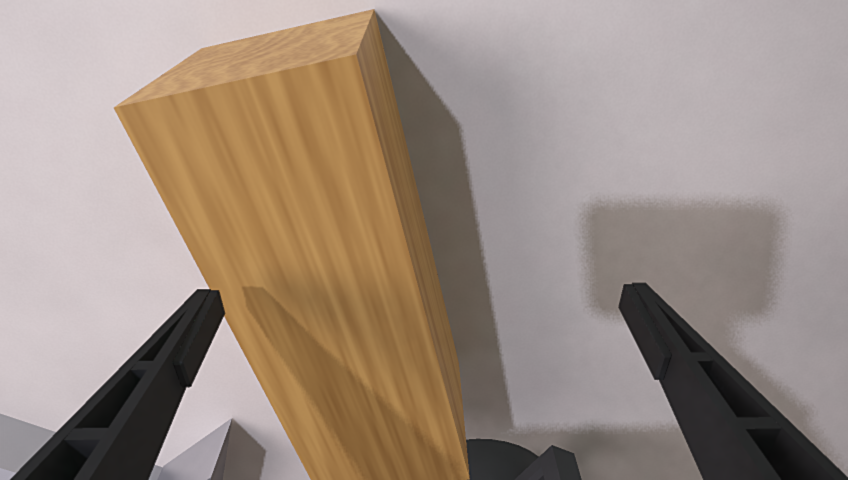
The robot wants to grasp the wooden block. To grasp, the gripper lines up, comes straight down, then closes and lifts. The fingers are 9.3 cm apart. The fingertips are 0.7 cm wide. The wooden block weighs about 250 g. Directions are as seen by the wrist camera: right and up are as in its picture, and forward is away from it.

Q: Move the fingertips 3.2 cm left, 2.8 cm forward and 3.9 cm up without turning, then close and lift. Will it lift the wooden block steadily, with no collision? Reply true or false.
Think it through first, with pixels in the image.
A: Open fingertips: [149, 153] and [473, 149]
Their height above the table: 2.1 cm
Way in: clear.
The fingers overlap it by 3.3 cm from their tips.
Width at the pads: 5.4 cm
Once gripped, the pads press on it about 10° from head-on.
Weight: about 250 g
Center of mass: [345, 279], 4.2 cm horizontally from the middle of where it's gripped
The pads can hold that.
Answer: true

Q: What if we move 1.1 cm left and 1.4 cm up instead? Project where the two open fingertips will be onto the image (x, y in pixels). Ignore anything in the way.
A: [175, 241] and [573, 235]

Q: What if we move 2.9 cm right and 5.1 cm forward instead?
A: [369, 283] and [651, 279]

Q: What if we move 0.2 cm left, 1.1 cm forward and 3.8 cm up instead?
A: [229, 145] and [594, 140]
